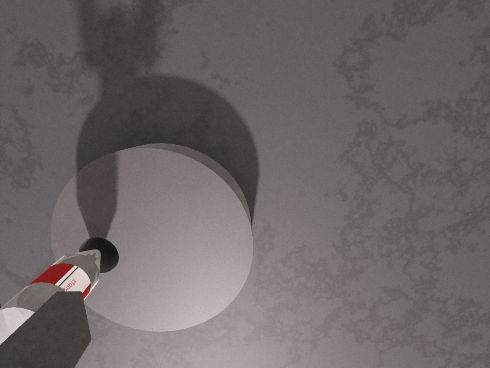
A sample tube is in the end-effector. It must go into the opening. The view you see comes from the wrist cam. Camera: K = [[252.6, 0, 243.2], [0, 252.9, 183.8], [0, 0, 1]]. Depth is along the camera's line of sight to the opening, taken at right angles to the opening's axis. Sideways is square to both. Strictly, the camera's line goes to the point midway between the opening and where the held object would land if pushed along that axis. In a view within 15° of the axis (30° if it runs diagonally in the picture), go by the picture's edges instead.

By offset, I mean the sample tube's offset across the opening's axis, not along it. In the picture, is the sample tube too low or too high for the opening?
It's too high in the picture.
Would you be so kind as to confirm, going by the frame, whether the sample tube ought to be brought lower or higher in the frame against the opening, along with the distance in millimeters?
Lower, 1.9 mm
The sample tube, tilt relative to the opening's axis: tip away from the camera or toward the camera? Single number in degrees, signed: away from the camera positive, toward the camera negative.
3
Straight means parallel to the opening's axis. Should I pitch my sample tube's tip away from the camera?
No.
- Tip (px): (95, 253)
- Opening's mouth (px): (98, 255)
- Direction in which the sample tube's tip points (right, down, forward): [-0.08, -0.24, 0.97]
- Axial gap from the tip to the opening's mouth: 2.3 mm
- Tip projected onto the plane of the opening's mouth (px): (98, 251)
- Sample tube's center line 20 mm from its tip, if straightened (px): (72, 274)
